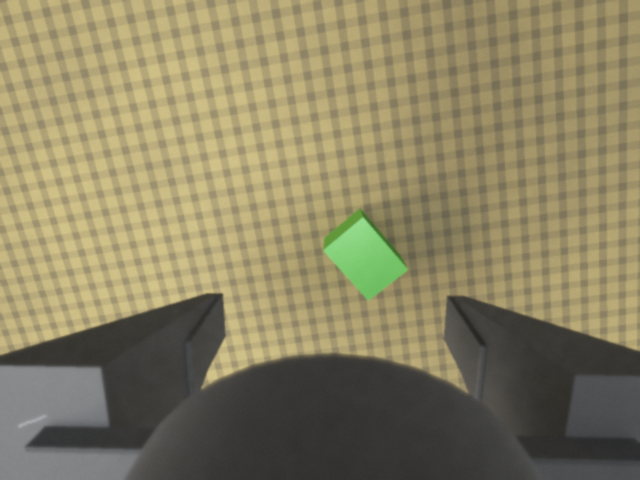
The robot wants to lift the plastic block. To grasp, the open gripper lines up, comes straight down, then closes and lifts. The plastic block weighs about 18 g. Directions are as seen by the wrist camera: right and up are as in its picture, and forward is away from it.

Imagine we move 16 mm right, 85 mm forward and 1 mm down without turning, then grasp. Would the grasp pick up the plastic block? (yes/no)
no

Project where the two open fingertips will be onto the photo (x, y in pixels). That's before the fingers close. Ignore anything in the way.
(290, 288) and (428, 289)

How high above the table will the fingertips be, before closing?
9 mm
